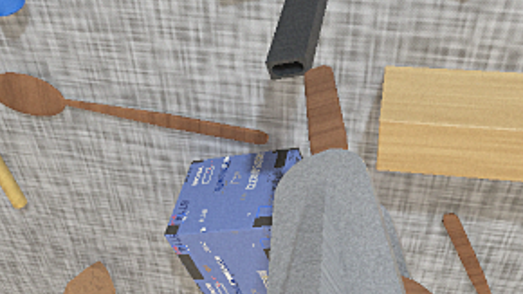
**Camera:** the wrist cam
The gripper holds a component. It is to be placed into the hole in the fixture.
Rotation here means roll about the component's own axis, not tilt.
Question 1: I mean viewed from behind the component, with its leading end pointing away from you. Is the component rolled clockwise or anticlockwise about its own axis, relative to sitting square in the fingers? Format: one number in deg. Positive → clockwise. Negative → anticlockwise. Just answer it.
+8
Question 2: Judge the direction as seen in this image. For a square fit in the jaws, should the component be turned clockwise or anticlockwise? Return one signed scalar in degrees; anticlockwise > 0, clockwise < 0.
+8
